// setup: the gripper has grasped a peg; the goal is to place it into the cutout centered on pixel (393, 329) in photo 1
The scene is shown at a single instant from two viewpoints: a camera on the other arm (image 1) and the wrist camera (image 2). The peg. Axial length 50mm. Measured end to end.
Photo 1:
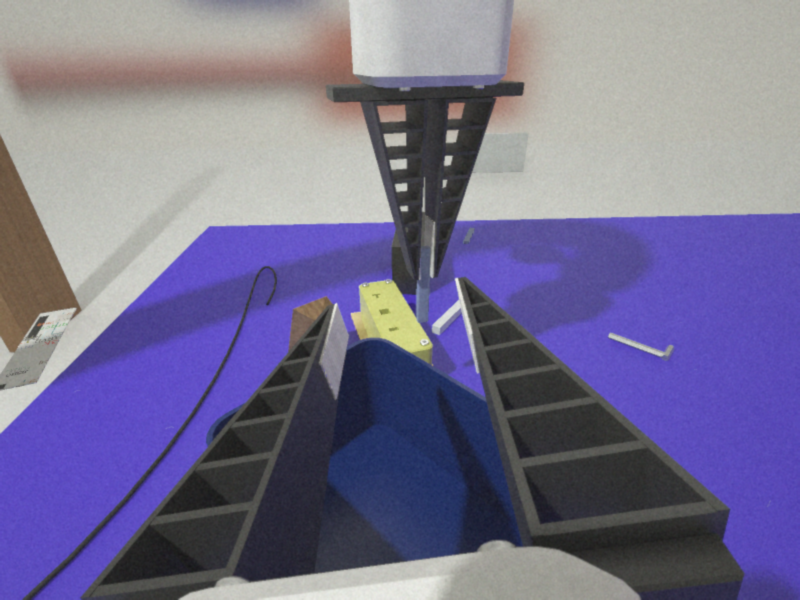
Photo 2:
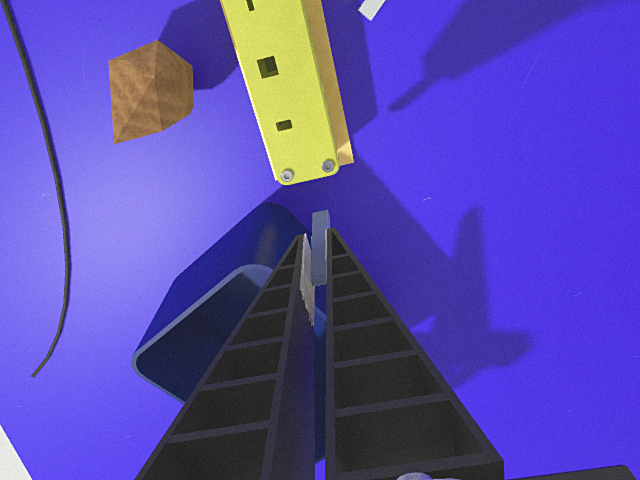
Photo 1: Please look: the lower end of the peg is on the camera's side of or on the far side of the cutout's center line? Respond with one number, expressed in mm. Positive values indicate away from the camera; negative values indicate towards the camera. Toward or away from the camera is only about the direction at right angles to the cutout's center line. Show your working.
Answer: Photo 1: tip at [422, 321], cutout at [393, 329]
Photo 2: tip at [321, 214], cutout at [284, 125]
Let g be the gap along the axis, d the offset away from photo 1's camera, and s the offset to the right in photo 1
s ≈ 19.3 mm
In photo 1 it looks 4.7 mm out along the axis: 0.83 g + 0.56 d - 0.02 s = 4.7
In photo 2 it looks 30.6 mm out along the axis: 0.25 g - 0.93 d - 0.27 s = 30.6
Solving: g = 27.2 mm, d = -31.2 mm
So: -31.2

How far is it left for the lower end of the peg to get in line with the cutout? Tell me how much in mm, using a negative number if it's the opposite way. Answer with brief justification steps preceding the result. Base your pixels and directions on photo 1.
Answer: Tip at [422, 321], cutout at [393, 329]
Gap along the axis ≈ 27.4 mm
Pushed straight in, it lands at [421, 355]
Its miss has a component of 27.7 px right
Scale that way ≈ 1.44 px/mm
Offset = 27.7 / 1.44 = 19.2 mm
So: 19.2
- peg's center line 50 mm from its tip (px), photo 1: [424, 247]
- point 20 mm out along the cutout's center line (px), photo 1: [393, 305]
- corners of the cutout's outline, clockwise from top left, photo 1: [388, 328], [397, 326], [399, 329], [389, 331]
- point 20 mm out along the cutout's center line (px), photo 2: [280, 137]
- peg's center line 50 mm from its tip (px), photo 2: [321, 280]
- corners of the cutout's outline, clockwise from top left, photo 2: [275, 122], [290, 119], [292, 128], [277, 131]
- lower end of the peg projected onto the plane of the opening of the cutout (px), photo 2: [321, 190]
